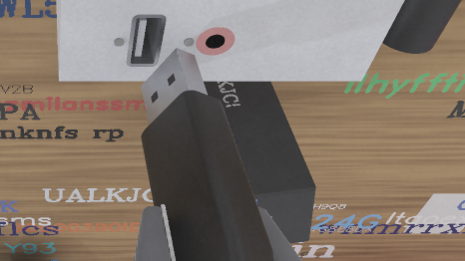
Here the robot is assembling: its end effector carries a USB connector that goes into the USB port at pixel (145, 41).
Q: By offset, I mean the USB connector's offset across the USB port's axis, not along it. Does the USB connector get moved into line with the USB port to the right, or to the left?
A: left
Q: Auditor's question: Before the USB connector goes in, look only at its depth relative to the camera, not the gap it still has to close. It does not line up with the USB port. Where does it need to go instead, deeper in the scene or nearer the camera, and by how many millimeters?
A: Nearer the camera, 4.5 mm
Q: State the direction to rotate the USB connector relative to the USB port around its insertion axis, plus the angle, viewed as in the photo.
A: counterclockwise, 28°
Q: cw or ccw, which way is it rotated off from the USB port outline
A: cw
